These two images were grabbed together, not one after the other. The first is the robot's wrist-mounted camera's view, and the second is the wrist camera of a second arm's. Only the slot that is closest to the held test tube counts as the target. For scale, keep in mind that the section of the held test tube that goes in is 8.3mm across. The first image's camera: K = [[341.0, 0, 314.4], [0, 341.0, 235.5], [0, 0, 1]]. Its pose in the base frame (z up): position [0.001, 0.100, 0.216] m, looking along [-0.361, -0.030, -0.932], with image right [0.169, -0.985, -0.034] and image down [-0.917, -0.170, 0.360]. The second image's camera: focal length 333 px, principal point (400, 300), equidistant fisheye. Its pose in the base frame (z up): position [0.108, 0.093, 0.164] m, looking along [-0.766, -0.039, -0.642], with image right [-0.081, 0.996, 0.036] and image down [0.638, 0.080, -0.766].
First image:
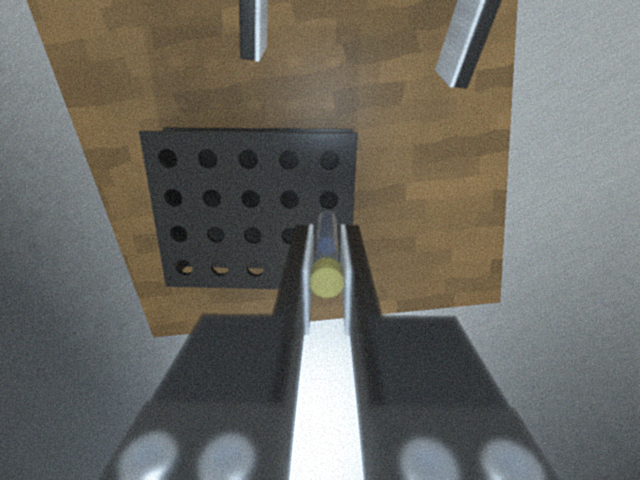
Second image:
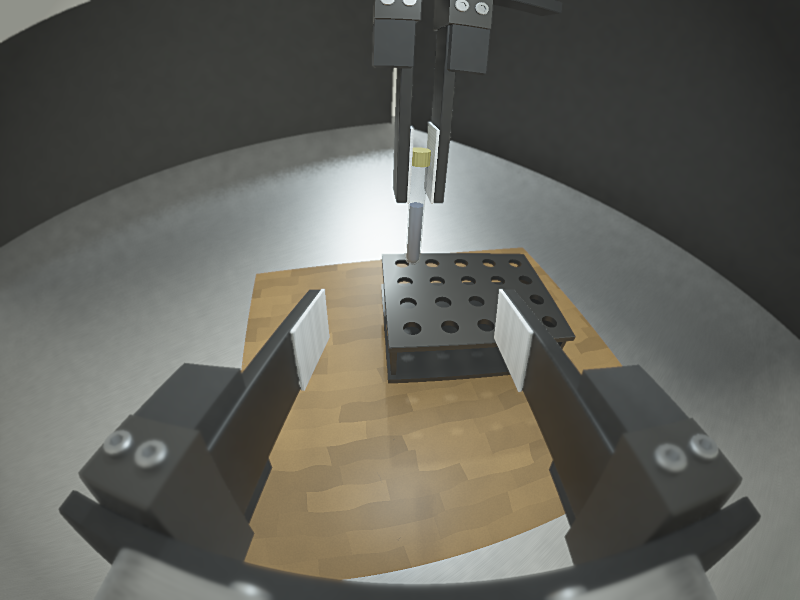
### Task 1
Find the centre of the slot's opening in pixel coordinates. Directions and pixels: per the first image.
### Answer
(328, 200)
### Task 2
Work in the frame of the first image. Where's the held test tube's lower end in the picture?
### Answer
(327, 216)
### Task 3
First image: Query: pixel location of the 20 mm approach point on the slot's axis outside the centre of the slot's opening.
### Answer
(328, 210)
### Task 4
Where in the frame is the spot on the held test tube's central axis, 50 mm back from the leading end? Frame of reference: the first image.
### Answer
(326, 262)
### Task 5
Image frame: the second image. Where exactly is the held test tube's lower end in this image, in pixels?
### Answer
(412, 263)
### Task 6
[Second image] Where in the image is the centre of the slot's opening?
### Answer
(408, 303)
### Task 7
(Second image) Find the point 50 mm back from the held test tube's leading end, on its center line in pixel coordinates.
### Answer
(418, 178)
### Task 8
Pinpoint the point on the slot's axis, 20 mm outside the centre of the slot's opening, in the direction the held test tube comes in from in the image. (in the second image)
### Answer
(410, 276)
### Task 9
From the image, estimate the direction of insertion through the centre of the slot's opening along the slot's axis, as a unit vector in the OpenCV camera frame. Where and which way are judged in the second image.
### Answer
[-0.04, 0.77, 0.64]
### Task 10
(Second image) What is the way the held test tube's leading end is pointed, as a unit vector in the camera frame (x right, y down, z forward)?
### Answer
[-0.04, 0.77, 0.64]
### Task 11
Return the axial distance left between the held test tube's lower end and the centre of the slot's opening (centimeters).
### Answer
2.85 cm
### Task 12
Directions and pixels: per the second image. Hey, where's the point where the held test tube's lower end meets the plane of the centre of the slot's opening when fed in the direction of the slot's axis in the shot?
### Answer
(409, 302)
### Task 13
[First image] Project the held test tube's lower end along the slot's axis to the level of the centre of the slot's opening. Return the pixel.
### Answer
(327, 201)
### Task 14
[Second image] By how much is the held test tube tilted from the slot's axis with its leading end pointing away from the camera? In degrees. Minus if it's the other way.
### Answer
0
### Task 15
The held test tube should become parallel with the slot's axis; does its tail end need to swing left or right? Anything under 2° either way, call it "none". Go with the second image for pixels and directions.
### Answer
none
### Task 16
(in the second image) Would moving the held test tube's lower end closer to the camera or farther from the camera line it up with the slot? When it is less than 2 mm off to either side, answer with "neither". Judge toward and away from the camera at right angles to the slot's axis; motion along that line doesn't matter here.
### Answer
neither
